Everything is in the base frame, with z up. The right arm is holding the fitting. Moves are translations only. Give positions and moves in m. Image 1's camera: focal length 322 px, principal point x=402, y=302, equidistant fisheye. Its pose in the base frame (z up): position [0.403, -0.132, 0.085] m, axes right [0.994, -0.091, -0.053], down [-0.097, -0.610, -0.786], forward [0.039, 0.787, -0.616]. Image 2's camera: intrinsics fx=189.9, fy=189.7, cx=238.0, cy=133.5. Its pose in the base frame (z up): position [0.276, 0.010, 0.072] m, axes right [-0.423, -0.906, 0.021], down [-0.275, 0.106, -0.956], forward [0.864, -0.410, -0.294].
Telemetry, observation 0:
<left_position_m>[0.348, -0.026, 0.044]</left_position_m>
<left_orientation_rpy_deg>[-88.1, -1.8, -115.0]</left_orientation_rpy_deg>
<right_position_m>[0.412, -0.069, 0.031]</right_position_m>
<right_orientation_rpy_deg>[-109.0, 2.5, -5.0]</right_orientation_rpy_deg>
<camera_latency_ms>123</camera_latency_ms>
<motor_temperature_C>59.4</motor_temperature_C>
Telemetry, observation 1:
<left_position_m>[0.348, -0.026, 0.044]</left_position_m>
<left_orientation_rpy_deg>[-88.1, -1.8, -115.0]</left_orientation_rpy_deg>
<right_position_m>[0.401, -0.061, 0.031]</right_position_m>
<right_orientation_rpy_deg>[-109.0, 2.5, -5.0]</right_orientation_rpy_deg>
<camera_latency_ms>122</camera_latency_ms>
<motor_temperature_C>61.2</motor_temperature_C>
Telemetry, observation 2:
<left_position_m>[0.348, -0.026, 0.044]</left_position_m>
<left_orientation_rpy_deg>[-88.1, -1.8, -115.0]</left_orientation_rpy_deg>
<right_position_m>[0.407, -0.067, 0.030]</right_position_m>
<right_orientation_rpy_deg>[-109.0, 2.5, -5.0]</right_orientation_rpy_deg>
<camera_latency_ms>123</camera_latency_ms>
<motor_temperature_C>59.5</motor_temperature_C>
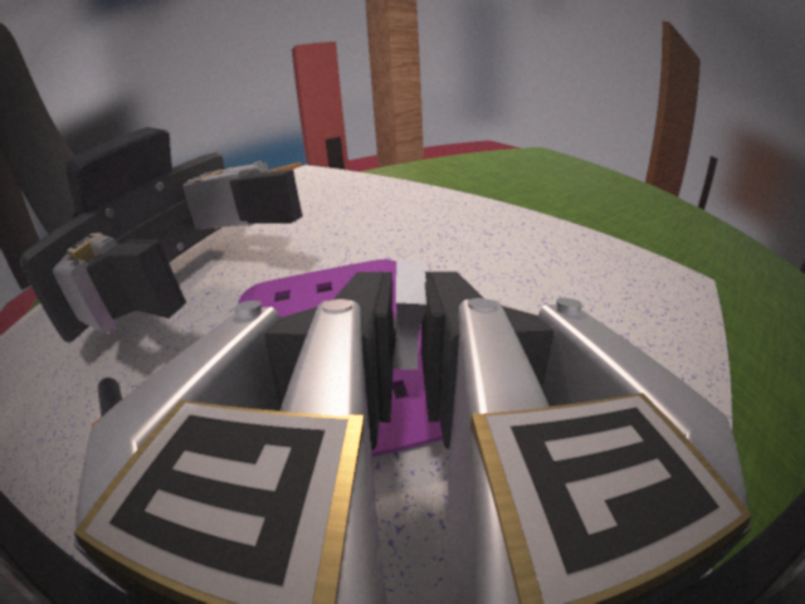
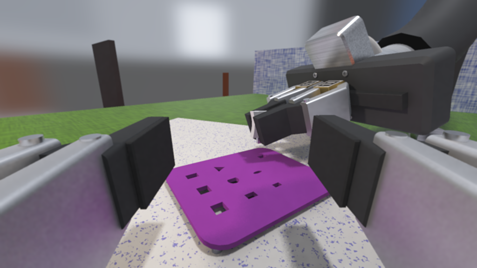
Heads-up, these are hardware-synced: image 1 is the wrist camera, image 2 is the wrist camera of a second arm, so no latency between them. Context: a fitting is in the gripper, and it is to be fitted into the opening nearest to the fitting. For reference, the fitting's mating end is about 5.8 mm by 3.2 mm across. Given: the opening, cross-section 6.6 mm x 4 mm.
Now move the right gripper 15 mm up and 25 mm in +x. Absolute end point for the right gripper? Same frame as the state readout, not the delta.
[0.432, -0.067, 0.045]
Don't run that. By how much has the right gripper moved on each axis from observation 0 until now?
[-0.005, 0.002, -0.001]
